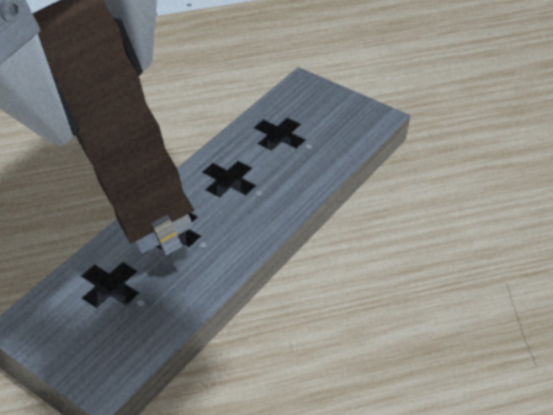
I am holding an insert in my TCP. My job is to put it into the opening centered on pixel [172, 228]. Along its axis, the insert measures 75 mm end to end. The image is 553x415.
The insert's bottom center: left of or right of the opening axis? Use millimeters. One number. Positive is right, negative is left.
-2.4
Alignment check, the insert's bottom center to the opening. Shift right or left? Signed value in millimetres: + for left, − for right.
-2.4
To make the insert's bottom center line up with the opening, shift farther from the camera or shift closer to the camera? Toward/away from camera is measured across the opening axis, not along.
farther
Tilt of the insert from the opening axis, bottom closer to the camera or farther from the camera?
closer
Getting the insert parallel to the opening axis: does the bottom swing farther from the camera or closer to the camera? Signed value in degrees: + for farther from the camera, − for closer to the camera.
+5
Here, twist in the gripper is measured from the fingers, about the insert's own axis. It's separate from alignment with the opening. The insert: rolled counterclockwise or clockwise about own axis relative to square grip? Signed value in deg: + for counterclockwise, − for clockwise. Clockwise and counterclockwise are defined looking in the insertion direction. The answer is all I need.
-28
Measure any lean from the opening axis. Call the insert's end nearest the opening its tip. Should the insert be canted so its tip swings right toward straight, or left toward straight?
Left
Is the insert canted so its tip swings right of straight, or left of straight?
Right
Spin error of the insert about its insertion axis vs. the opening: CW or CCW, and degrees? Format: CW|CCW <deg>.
CW 28
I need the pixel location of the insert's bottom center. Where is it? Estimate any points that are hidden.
(164, 235)
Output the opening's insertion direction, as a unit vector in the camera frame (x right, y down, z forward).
[0.03, 0.72, 0.69]
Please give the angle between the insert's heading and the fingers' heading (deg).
0
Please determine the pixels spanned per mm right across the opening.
3.4
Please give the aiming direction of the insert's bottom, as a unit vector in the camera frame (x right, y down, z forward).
[0.31, 0.73, 0.61]
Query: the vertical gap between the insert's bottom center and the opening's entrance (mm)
8.1
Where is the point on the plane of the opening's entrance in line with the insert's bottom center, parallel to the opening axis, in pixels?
(165, 254)
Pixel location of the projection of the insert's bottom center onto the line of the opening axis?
(171, 209)
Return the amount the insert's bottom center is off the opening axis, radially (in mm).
10.8
